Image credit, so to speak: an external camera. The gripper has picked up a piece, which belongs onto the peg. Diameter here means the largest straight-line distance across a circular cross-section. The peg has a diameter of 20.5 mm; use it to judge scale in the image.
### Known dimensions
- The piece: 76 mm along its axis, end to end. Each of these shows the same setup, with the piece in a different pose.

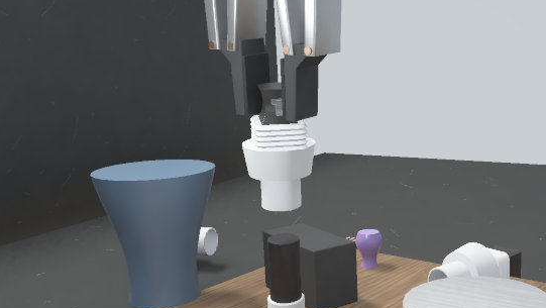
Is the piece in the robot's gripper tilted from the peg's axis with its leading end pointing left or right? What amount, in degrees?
0 degrees
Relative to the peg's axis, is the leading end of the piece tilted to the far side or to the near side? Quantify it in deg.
0 degrees
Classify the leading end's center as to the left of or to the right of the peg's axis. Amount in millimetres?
0.0 mm
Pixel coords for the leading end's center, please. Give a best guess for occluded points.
[281, 205]

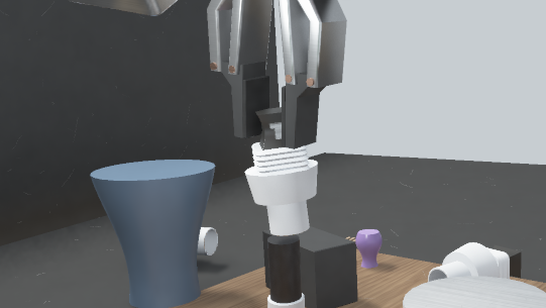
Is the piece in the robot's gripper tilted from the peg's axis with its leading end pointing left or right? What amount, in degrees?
Right, 5 degrees
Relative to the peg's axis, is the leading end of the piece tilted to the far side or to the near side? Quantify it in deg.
Near side, 4 degrees
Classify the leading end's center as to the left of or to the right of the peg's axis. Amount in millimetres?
Right, 4.6 mm
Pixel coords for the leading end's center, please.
[290, 229]

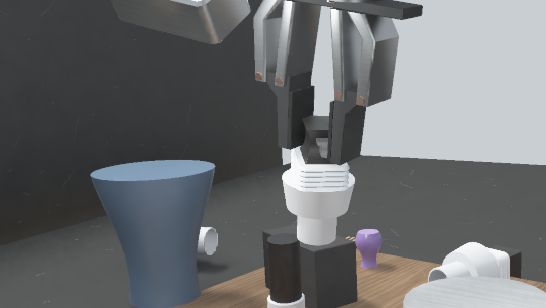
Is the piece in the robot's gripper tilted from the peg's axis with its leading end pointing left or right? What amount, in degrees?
Left, 4 degrees
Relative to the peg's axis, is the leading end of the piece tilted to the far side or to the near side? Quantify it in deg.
Far side, 6 degrees
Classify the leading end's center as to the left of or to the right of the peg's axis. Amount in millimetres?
Right, 20.8 mm
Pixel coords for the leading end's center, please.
[316, 237]

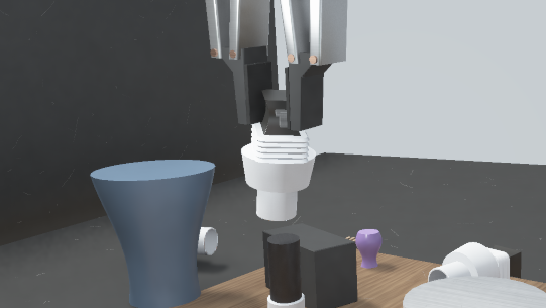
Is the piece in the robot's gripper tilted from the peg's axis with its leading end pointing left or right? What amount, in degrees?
Left, 5 degrees
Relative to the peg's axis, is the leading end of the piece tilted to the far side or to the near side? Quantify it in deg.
Far side, 4 degrees
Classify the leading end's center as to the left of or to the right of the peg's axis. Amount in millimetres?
Left, 3.6 mm
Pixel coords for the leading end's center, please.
[276, 213]

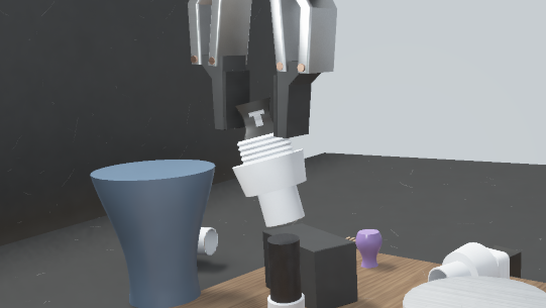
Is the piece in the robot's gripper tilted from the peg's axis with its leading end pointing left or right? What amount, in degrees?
Right, 13 degrees
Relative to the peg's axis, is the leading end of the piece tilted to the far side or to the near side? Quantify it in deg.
Near side, 12 degrees
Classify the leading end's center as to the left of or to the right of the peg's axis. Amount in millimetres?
Right, 2.0 mm
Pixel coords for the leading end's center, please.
[285, 221]

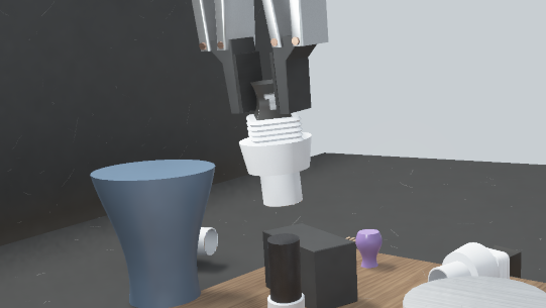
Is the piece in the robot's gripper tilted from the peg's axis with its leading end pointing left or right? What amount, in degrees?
Right, 4 degrees
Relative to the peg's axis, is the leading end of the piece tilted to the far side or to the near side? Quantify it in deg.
Near side, 3 degrees
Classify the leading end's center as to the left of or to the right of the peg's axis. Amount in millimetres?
Right, 1.0 mm
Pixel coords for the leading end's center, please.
[283, 201]

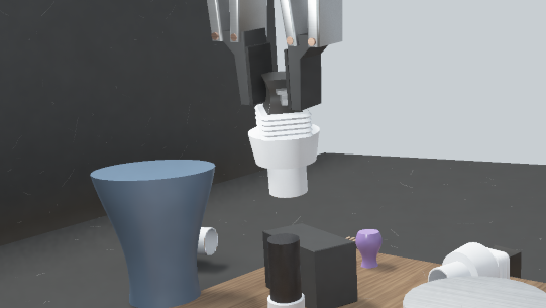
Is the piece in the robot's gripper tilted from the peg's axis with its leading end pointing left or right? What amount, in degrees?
Right, 2 degrees
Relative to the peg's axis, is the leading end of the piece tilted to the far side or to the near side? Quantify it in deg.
Far side, 3 degrees
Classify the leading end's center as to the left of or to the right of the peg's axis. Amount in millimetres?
Right, 4.8 mm
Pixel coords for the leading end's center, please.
[288, 191]

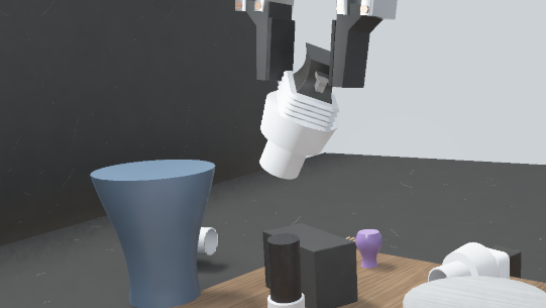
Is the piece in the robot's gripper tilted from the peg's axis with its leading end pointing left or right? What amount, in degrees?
Left, 22 degrees
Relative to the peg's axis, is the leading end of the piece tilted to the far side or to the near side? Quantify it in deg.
Far side, 13 degrees
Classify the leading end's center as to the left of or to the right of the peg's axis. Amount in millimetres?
Left, 0.7 mm
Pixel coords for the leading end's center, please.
[279, 168]
